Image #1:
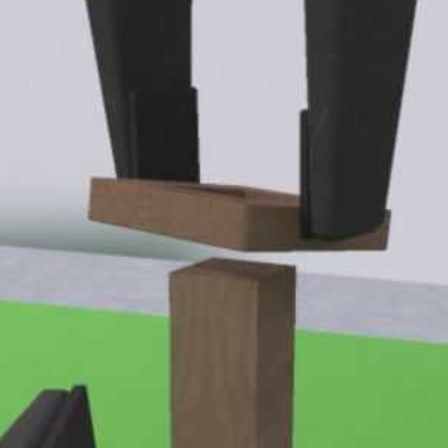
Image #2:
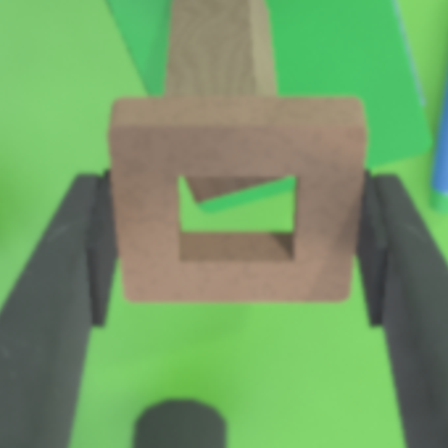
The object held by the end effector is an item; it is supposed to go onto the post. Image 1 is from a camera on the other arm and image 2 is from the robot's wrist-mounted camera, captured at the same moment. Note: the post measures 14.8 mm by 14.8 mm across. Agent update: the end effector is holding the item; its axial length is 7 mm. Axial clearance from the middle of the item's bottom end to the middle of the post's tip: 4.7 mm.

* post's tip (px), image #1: (234, 268)
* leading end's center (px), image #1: (241, 235)
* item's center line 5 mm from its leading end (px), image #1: (244, 204)
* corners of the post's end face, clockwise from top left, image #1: (168, 272), (213, 256), (296, 265), (257, 281)
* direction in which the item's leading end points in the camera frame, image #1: [-0.12, 0.98, 0.15]
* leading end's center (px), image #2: (237, 189)
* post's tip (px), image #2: (224, 153)
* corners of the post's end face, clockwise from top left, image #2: (160, 127), (256, 99), (286, 178), (195, 204)
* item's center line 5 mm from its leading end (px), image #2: (237, 212)
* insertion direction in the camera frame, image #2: [-0.02, -0.51, 0.86]
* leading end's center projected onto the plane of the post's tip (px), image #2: (236, 170)
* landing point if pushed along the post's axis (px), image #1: (240, 264)
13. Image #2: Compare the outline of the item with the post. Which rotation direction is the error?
Clockwise
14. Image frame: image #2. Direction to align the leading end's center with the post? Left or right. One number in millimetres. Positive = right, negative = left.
-1.7
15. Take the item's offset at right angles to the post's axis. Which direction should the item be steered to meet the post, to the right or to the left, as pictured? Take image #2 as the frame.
It should be steered to the left.
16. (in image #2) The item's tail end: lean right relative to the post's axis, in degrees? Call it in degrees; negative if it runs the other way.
-1.0
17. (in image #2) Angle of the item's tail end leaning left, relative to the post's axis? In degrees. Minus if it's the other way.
1.0
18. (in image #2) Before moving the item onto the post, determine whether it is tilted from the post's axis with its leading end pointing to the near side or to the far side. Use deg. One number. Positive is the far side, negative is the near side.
-6.1
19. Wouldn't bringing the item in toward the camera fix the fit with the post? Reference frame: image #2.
Yes
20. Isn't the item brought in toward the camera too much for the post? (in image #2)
No
